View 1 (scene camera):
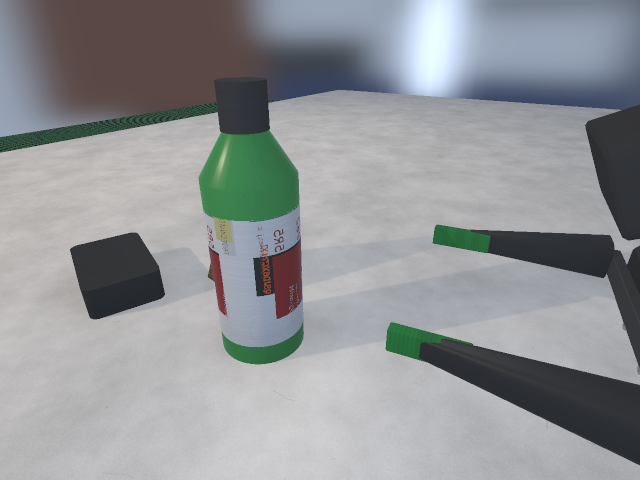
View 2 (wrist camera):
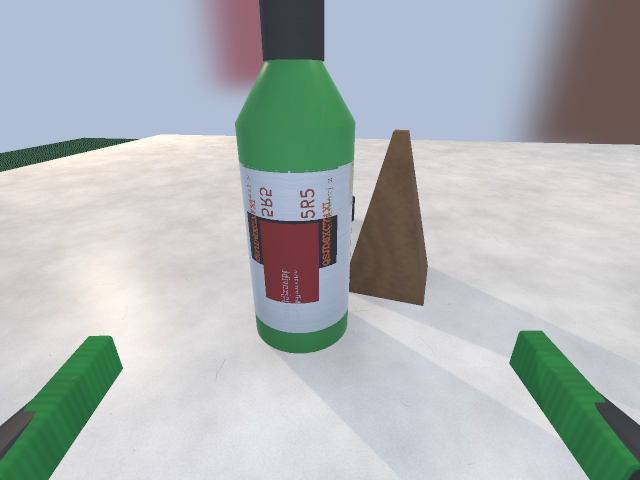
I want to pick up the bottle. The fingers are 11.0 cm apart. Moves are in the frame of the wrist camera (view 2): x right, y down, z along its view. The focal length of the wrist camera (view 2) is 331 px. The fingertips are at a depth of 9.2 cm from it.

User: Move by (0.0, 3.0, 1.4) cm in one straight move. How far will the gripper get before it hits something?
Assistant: All the way

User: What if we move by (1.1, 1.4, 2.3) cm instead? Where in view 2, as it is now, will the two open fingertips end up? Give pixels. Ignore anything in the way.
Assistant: (190, 368) and (504, 364)

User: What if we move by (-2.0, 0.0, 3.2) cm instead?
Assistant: (117, 323) and (410, 319)
